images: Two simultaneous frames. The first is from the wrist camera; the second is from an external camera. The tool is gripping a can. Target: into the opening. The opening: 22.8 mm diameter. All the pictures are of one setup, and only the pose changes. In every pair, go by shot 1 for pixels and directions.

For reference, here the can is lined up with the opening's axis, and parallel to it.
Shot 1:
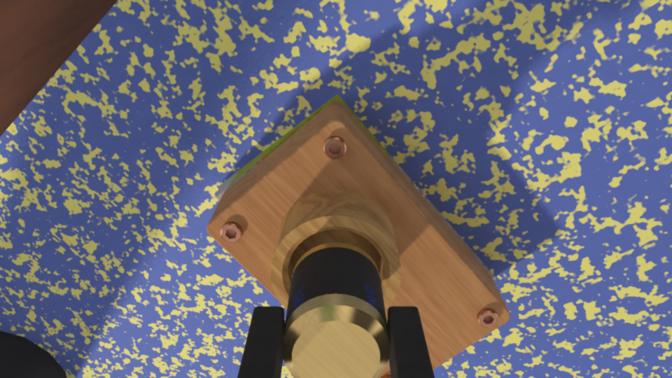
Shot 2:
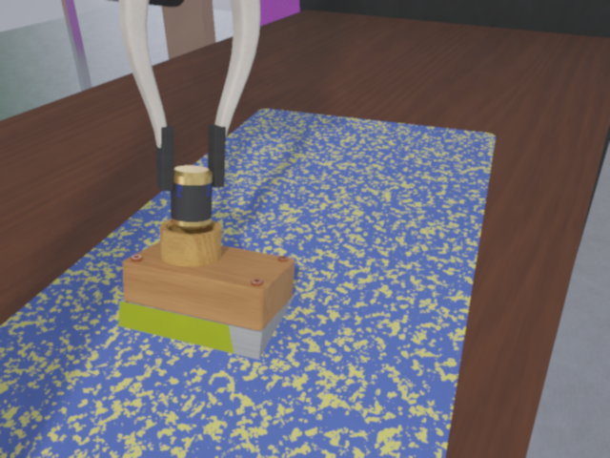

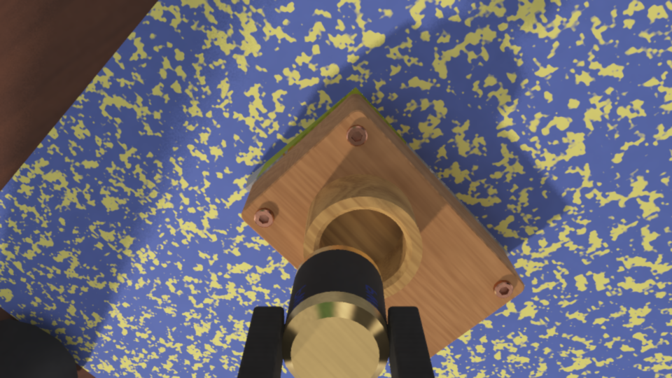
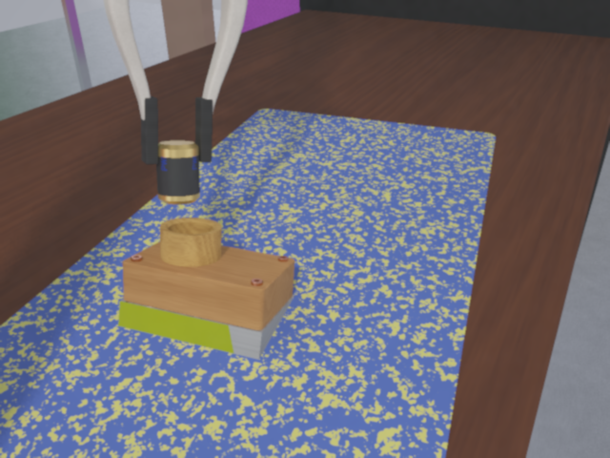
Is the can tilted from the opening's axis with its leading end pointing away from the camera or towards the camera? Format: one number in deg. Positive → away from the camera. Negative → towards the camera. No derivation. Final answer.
+3
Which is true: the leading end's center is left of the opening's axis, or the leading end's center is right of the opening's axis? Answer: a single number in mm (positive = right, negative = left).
-6
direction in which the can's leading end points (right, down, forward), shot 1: [0.03, -0.32, 0.95]

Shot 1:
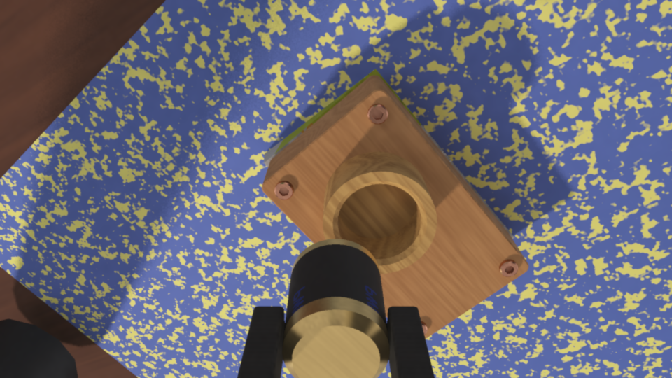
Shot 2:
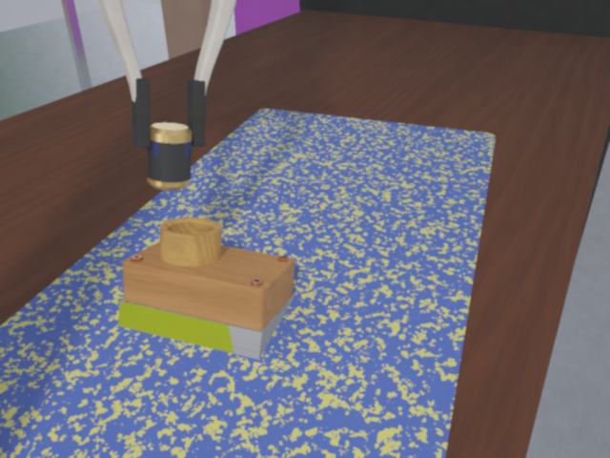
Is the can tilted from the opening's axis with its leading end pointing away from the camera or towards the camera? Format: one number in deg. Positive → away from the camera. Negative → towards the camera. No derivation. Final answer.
-3
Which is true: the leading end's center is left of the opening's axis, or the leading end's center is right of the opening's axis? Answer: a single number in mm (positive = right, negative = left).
-12
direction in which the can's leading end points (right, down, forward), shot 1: [0.00, -0.44, 0.90]

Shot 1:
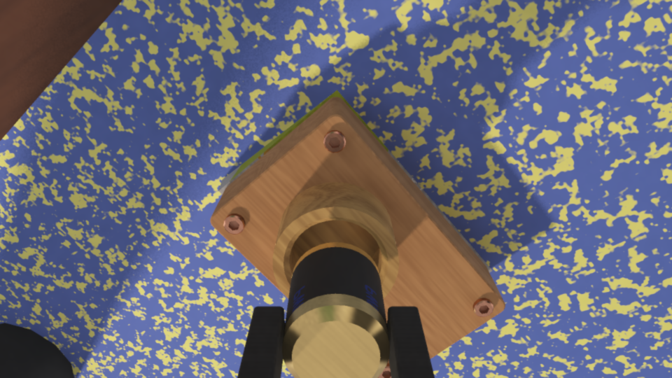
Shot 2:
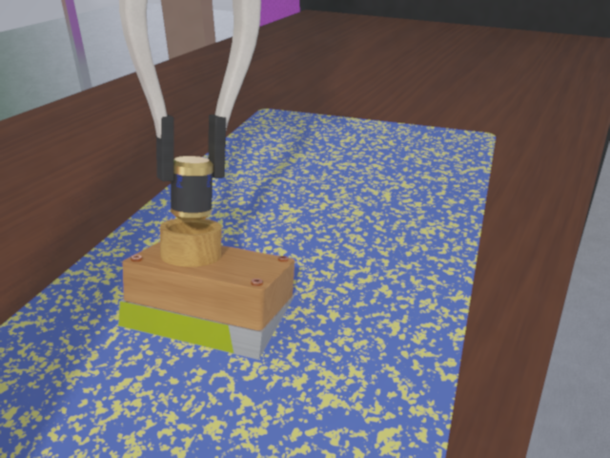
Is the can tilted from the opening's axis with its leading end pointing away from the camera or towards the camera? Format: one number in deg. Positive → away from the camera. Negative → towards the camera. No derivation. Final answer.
0
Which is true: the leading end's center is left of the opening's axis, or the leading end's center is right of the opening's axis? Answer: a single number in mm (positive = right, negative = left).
0
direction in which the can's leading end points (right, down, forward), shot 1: [0.00, -0.37, 0.93]
